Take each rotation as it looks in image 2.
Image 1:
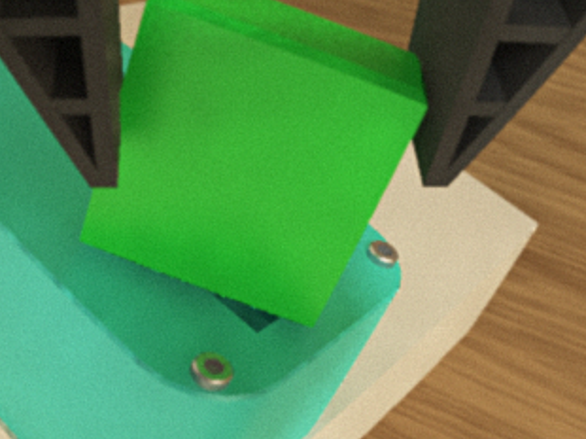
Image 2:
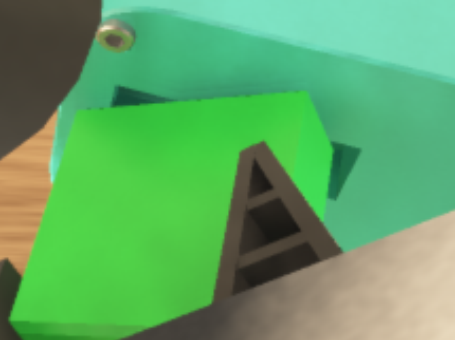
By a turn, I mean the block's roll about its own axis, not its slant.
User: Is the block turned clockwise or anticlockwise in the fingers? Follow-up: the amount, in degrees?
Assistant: Clockwise, 13.6°
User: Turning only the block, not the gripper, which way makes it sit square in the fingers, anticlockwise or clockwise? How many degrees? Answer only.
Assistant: Anticlockwise, 13.6°
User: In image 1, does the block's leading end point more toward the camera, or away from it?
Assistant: Away
